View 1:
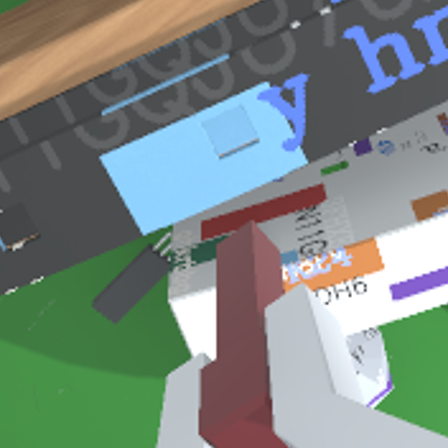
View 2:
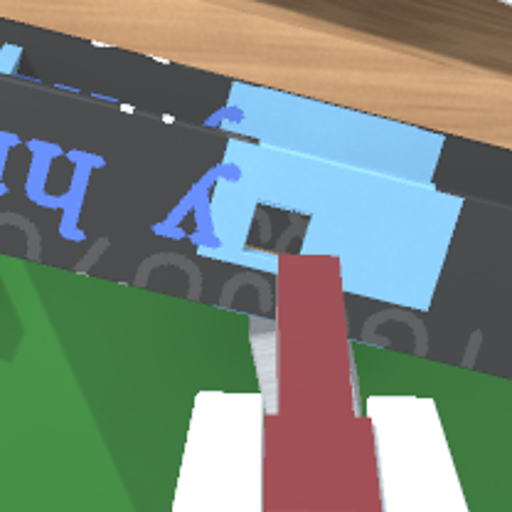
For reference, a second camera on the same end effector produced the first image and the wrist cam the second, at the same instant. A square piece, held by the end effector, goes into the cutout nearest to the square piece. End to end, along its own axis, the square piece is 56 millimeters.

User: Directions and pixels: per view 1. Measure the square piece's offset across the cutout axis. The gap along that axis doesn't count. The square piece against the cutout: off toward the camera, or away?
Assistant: away
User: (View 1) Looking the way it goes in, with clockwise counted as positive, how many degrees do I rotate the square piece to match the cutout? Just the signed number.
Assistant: +13
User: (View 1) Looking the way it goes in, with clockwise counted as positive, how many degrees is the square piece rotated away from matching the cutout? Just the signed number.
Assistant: -13
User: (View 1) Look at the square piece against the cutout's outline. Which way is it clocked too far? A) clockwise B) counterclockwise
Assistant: B
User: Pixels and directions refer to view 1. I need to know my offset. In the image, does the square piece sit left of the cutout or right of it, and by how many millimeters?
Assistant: Right of it, 2.1 mm
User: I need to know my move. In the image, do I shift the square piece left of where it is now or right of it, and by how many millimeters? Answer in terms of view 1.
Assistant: Left of it, 2.1 mm
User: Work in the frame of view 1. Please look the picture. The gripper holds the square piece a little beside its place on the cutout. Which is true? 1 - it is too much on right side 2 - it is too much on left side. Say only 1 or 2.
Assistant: 1
